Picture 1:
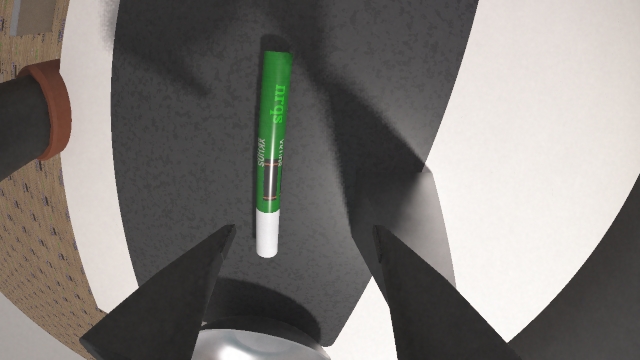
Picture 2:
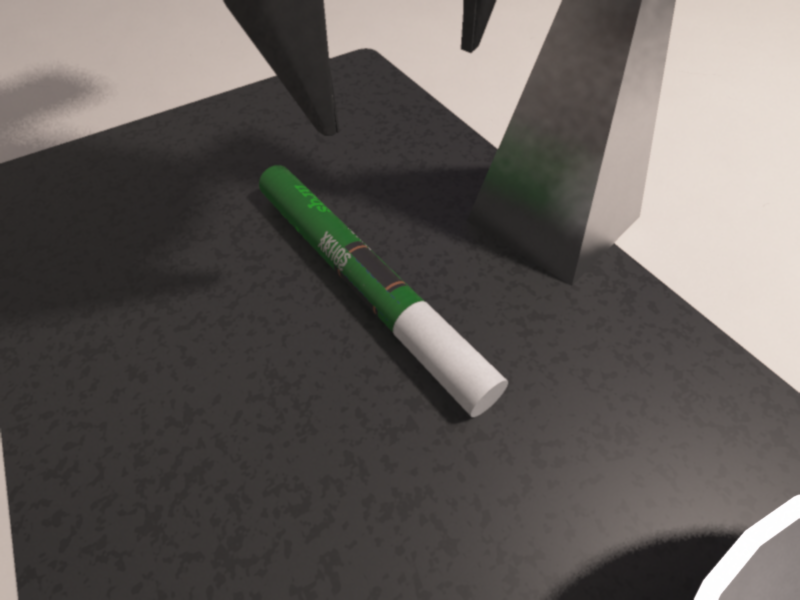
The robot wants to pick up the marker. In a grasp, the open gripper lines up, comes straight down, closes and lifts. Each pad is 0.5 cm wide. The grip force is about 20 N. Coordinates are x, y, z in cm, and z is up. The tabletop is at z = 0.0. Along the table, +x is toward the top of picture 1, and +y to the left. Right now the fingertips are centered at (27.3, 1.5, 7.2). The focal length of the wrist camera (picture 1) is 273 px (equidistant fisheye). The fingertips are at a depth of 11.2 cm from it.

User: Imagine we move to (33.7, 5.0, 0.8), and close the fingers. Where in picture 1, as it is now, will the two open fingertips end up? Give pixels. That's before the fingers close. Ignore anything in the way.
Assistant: (202, 68) and (299, 59)

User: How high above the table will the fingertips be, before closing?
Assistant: 0.8 cm

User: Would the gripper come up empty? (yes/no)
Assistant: no
